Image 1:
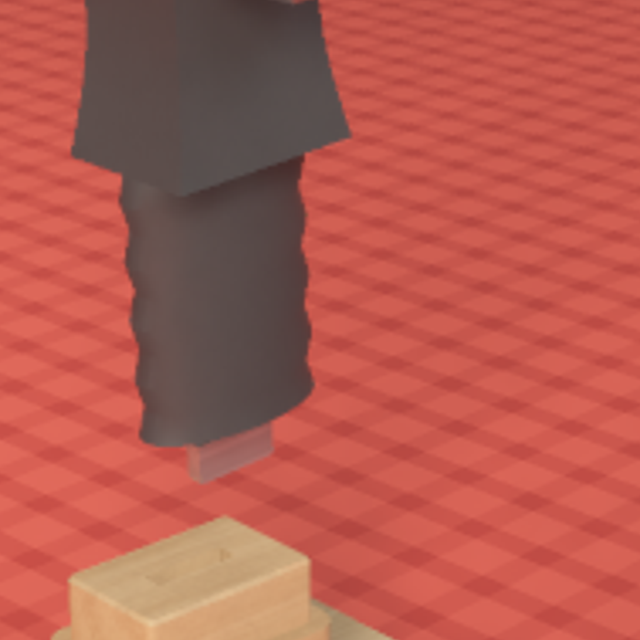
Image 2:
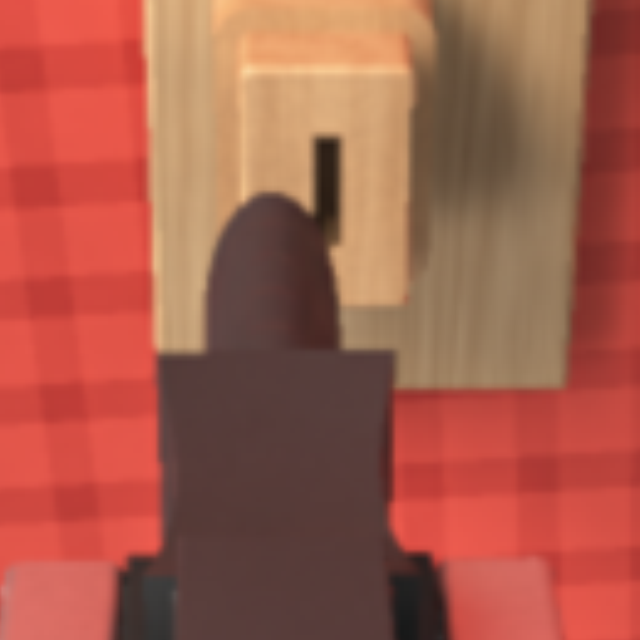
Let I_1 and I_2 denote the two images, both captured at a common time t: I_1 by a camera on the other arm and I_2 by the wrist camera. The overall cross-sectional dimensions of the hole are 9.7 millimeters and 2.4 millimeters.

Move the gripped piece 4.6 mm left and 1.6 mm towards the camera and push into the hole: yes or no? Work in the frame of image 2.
No. That move goes the wrong way. Tilt the gripped piece's back end 3° away from the camera, pivoting on its leading end. Move the gripped piece 4.6 mm right and 1.6 mm towards the camera. Then slide it straight in.
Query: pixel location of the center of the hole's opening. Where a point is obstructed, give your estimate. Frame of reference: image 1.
[190, 566]
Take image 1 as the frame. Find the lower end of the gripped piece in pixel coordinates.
[231, 466]
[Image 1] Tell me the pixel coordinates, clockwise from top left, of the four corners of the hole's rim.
[143, 577], [219, 547], [235, 555], [159, 585]
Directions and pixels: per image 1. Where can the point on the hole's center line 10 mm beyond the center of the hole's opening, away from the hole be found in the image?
[187, 473]
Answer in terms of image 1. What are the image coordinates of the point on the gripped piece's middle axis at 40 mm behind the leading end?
[205, 52]
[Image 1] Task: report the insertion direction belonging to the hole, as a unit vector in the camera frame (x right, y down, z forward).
[0.01, 0.87, 0.49]
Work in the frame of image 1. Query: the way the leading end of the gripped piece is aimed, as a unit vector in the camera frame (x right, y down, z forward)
[0.06, 0.85, 0.52]
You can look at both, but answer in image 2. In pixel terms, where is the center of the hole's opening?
[326, 192]
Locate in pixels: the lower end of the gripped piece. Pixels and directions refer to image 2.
[271, 282]
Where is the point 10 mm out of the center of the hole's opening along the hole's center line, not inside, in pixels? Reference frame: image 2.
[330, 250]
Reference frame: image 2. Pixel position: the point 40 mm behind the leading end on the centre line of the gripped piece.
[278, 548]
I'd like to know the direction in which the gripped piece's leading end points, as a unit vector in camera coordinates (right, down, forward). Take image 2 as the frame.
[-0.03, -0.55, 0.84]
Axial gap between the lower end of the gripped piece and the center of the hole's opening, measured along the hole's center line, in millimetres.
11.8 mm
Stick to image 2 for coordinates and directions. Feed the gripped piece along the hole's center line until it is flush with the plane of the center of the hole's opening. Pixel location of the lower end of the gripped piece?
[269, 212]
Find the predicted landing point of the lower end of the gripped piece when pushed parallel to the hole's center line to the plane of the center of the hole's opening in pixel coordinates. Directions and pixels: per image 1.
[233, 576]
